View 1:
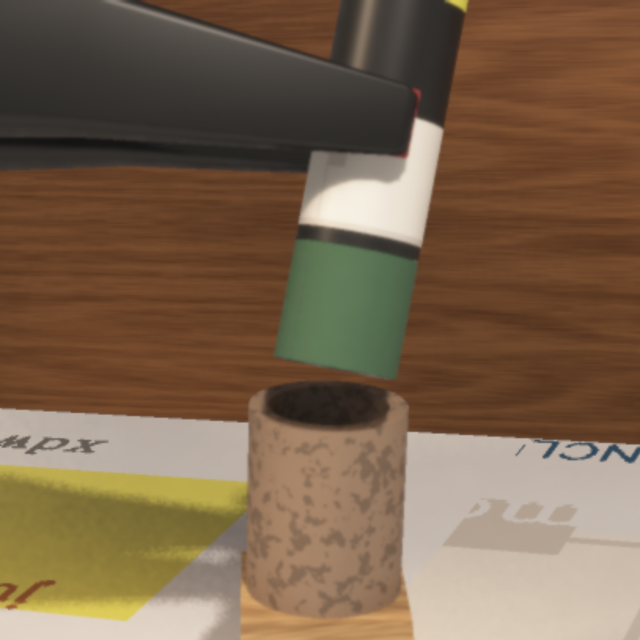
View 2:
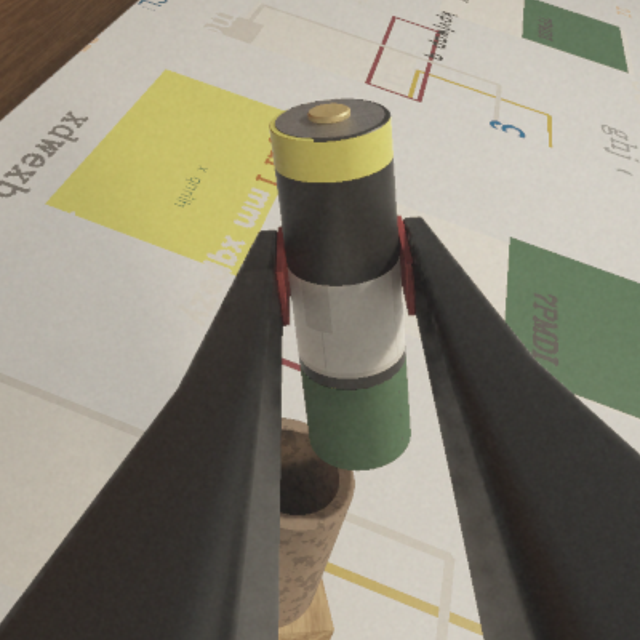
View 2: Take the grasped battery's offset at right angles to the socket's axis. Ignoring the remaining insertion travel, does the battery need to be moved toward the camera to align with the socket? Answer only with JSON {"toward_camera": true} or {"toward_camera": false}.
{"toward_camera": true}
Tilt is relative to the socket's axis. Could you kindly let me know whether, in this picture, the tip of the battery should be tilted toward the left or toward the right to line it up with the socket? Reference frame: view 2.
The tip should be tilted toward the left.
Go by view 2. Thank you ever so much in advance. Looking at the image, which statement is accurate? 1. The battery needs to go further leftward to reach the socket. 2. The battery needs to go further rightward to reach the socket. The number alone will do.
1
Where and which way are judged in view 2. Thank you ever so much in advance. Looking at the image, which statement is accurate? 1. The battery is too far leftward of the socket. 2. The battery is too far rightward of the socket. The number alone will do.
2
